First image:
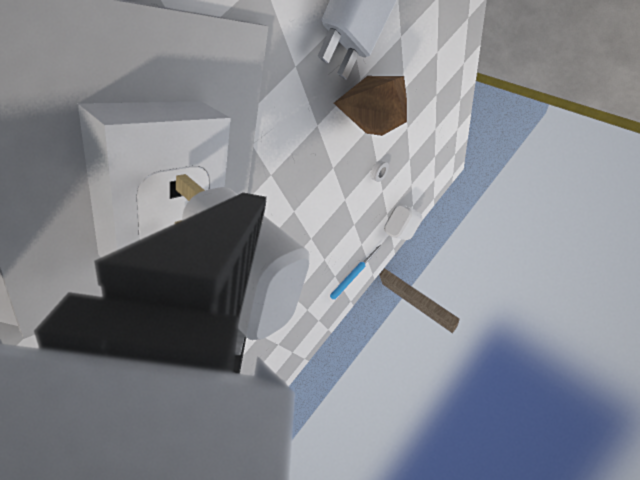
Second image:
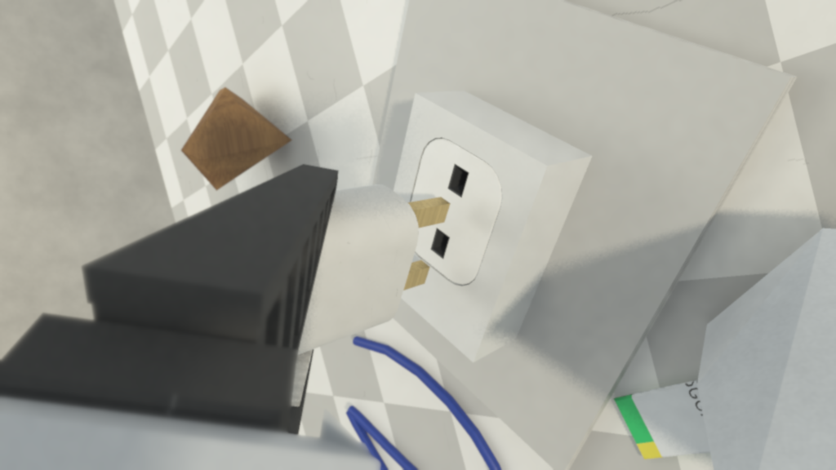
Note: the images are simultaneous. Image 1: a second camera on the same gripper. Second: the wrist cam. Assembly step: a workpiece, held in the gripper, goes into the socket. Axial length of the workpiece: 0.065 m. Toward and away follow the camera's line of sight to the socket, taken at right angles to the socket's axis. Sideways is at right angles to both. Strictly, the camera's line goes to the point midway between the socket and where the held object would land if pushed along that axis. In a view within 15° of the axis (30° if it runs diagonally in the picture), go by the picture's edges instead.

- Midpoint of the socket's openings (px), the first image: [175, 211]
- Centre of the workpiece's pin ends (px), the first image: [179, 204]
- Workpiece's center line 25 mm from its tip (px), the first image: [214, 236]
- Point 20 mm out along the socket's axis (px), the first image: [201, 234]
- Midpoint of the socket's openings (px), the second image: [448, 213]
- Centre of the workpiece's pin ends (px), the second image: [433, 241]
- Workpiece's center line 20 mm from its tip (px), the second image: [382, 254]
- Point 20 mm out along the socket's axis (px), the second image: [399, 226]
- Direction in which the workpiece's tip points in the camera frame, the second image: [0.71, -0.17, 0.68]
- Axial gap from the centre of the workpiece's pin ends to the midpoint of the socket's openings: 6.1 mm
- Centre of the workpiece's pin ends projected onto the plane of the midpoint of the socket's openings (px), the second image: [447, 237]
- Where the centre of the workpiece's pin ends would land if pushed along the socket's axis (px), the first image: [171, 197]
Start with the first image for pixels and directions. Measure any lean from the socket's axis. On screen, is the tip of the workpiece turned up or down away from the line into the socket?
up
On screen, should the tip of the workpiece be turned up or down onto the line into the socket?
down
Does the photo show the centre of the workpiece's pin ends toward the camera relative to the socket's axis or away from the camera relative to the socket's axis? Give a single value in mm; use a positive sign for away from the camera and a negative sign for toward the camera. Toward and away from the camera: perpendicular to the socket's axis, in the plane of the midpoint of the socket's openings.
-7.0
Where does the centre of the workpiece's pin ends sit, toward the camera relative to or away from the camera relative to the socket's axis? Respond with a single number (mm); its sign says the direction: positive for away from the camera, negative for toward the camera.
-7.0
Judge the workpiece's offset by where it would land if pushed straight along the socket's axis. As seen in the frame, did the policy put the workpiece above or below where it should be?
Above
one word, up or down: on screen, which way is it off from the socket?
up
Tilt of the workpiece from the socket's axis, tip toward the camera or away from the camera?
Toward
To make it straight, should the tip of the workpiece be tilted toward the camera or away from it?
The tip should be tilted 2° away from the camera.
